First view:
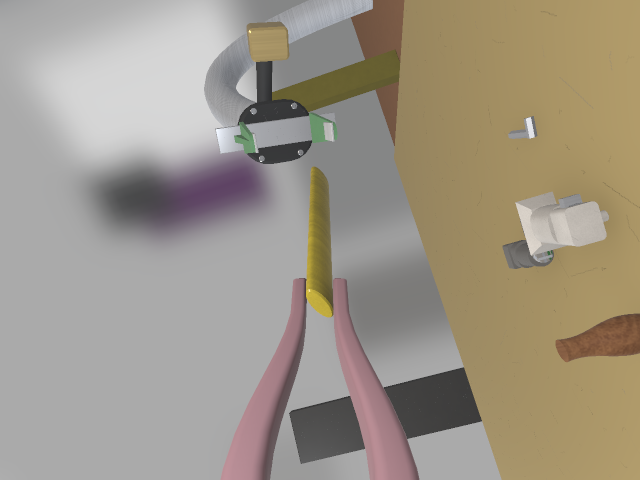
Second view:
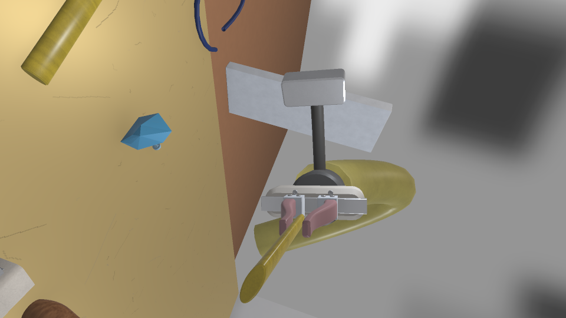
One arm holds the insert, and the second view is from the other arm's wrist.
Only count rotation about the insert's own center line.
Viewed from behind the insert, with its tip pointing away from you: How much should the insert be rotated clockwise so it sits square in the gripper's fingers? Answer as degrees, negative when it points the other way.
30.0
